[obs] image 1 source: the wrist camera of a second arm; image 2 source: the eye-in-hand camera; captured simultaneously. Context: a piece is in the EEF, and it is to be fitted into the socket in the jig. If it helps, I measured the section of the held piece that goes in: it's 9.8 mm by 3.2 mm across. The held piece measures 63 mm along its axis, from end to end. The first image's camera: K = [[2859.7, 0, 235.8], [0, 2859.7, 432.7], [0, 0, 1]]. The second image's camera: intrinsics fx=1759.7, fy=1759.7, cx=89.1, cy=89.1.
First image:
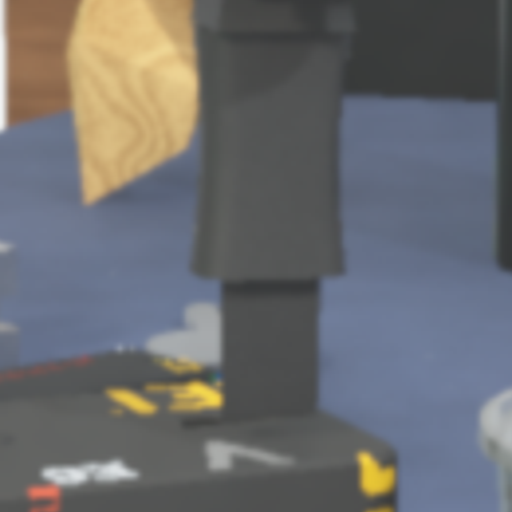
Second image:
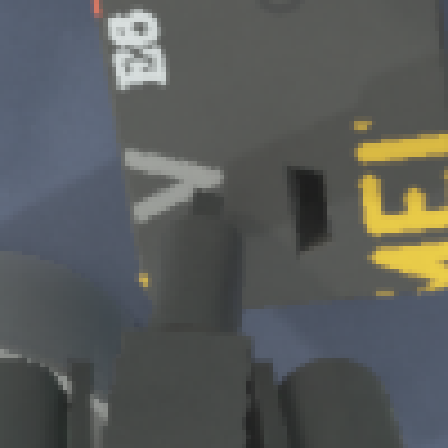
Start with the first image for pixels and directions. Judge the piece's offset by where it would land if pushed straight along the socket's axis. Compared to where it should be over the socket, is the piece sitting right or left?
right

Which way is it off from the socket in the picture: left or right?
Right

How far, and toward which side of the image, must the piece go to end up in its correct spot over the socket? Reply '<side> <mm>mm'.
left 4mm

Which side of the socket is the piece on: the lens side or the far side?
the lens side

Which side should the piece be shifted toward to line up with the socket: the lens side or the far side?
the far side
